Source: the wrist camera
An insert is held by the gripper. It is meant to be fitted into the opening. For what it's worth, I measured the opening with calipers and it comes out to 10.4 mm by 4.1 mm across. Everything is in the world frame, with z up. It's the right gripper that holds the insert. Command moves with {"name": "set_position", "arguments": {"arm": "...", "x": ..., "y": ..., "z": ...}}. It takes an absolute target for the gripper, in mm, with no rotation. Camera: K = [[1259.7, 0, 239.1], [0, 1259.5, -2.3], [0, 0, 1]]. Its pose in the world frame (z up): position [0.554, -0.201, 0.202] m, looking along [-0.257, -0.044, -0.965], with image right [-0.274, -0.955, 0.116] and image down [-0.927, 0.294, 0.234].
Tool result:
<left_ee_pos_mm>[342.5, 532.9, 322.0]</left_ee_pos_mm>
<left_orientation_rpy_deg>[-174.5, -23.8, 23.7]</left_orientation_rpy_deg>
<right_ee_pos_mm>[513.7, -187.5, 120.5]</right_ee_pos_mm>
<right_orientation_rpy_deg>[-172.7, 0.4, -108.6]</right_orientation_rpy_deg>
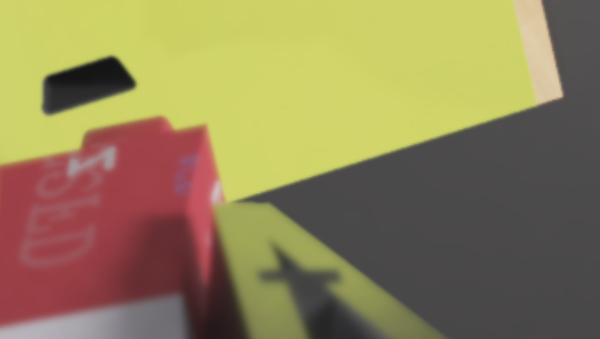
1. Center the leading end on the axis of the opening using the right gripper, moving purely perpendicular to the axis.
{"name": "set_position", "arguments": {"arm": "right", "x": 513.5, "y": -183.1, "z": 120.5}}
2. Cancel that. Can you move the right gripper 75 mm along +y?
{"name": "set_position", "arguments": {"arm": "right", "x": 513.7, "y": -112.5, "z": 120.5}}
